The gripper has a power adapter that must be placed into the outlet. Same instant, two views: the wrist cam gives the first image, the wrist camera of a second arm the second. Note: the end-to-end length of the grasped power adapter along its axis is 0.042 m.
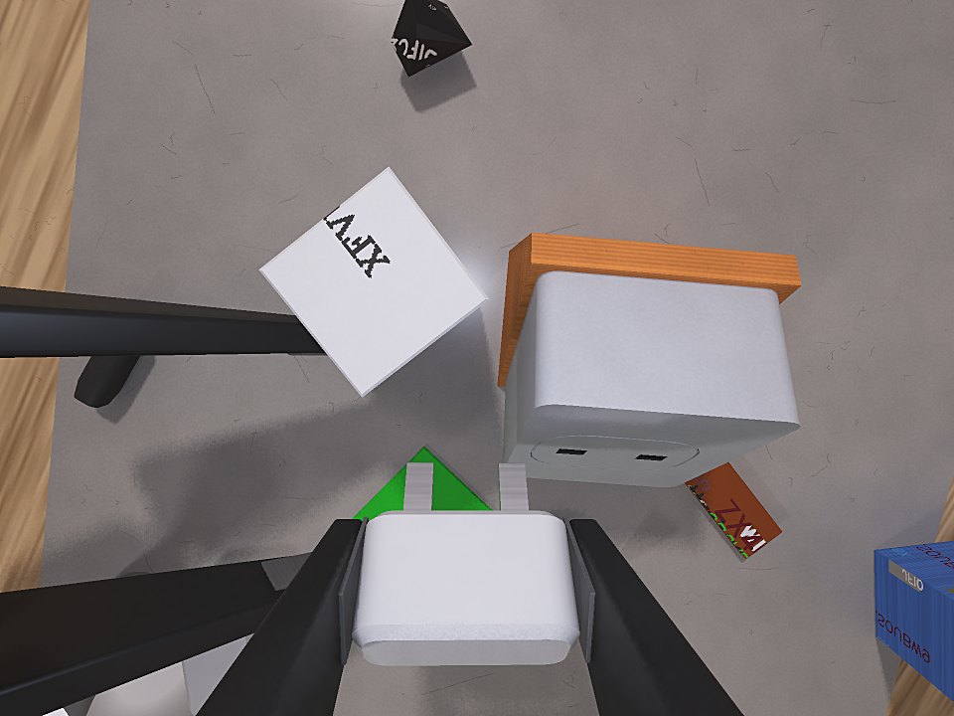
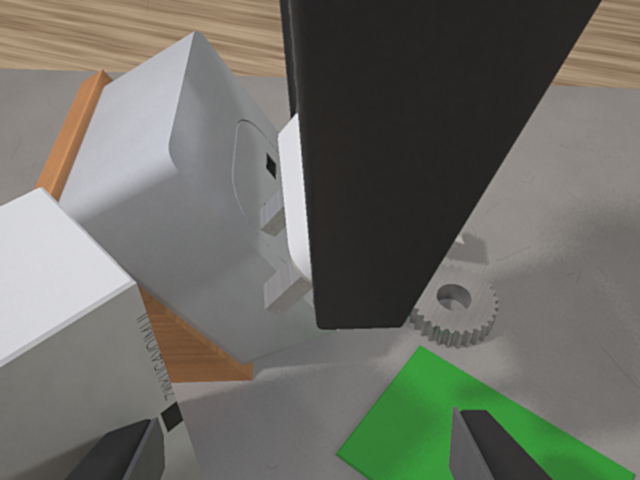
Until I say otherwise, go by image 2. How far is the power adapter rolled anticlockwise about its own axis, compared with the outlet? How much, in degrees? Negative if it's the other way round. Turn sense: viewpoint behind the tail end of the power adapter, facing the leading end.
+2
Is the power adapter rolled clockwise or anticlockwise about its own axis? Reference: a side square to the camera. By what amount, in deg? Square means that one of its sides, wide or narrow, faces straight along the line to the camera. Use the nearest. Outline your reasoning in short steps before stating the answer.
Across its leading end, its midline runs from x=260, y=257 to x=275, y=264
Square to the camera, that would run from x=261, y=254 to x=274, y=267
So it's rolled about 34° anticlockwise
So: anticlockwise, 34°
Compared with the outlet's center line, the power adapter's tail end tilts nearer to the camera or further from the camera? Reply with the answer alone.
nearer
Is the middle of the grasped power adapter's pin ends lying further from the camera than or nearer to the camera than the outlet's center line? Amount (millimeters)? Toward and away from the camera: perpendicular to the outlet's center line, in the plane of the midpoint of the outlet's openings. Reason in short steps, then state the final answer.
Image 2: leading end at x=268, y=260, outlet at x=270, y=191
Image 1: leading end at x=466, y=465, outlet at x=611, y=454
Let g be the gap along the axis, d the offset away from image 2's camera, and s the offset downward in image 2
s ≈ 15.0 mm
In image 2 it looks -6.9 mm out along the axis: 0.93 g + 0.38 d - 0.02 s = -6.9
In image 1 it looks -34.5 mm across the axis (right is positive): 0.57 d - 0.82 s = -34.5
Solving: g = 8.8 mm, d = -38.9 mm
So: nearer, 38.9 mm
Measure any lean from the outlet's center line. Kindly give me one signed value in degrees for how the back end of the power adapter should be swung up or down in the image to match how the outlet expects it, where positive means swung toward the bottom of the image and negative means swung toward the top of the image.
+18°
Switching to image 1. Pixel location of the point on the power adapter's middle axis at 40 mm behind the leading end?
x=466, y=641
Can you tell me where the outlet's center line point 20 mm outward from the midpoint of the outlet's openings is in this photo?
x=613, y=530
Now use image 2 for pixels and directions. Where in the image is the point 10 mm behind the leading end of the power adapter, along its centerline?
x=296, y=232
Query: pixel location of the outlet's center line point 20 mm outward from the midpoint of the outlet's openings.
x=333, y=161
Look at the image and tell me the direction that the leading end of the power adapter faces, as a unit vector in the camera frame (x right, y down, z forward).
[-0.63, 0.59, 0.51]
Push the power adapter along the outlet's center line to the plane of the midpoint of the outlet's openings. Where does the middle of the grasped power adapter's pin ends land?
x=234, y=275
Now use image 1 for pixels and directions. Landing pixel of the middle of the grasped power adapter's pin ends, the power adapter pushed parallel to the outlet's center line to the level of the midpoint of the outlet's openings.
x=468, y=431
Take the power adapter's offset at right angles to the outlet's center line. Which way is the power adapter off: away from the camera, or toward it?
toward
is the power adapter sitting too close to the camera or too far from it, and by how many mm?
too close to the camera, 19.1 mm
